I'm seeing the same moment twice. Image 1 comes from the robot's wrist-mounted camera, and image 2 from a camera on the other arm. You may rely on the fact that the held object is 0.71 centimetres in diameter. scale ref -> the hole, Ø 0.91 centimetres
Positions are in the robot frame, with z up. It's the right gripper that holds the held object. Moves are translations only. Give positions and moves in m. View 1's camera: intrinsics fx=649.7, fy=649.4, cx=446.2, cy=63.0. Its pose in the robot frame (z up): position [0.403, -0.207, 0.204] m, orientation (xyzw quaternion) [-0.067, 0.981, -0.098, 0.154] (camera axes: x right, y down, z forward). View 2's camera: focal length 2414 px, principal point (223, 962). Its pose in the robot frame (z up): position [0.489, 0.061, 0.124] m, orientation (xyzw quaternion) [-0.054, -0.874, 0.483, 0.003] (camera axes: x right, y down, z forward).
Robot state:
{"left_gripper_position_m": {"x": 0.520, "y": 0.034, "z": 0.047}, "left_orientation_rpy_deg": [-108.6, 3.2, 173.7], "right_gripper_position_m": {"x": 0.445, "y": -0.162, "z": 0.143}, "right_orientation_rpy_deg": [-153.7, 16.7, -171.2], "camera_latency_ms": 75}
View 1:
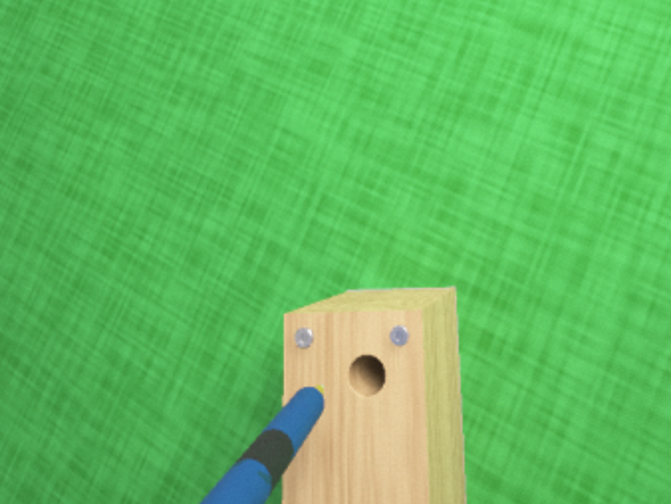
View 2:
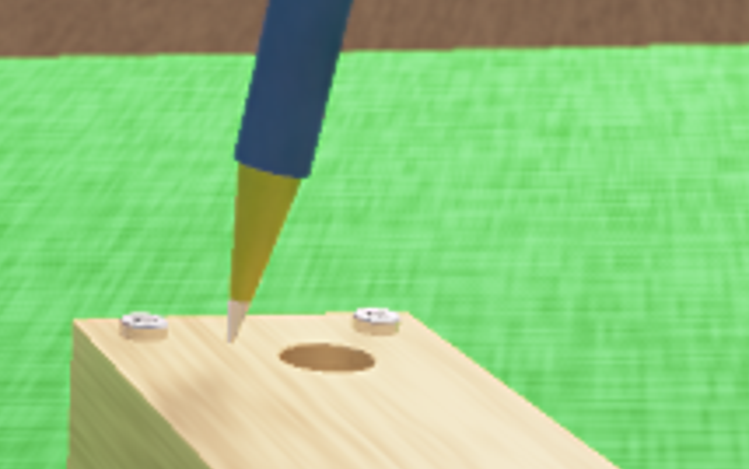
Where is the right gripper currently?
{"x": 0.445, "y": -0.162, "z": 0.143}
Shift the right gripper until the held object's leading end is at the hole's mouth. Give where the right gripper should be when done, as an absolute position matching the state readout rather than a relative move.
{"x": 0.436, "y": -0.166, "z": 0.140}
